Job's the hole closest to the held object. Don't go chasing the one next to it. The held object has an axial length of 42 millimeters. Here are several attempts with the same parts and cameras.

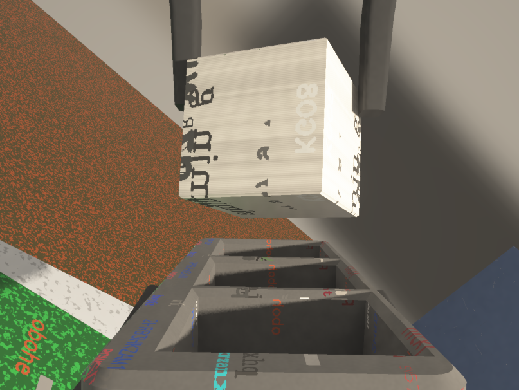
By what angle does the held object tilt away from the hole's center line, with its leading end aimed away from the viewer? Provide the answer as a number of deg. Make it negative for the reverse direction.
-13
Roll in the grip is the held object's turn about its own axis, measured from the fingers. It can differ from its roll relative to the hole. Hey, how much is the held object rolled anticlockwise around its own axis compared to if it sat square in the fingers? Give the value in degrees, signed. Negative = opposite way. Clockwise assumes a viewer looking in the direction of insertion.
-24
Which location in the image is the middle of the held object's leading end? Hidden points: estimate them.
(275, 208)
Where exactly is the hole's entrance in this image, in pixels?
(278, 270)
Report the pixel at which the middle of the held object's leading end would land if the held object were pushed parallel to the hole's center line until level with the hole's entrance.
(273, 271)
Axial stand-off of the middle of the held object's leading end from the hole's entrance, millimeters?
20.1 mm

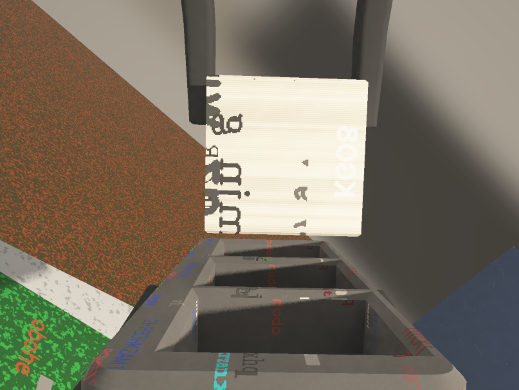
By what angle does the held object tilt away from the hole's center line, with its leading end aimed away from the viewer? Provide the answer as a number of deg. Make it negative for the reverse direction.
0
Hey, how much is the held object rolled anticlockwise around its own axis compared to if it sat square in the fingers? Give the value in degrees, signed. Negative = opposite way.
0
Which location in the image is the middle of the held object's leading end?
(279, 226)
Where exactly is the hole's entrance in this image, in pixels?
(278, 270)
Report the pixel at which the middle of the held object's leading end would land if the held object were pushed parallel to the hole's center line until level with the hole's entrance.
(278, 270)
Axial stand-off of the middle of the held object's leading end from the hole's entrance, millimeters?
14.1 mm
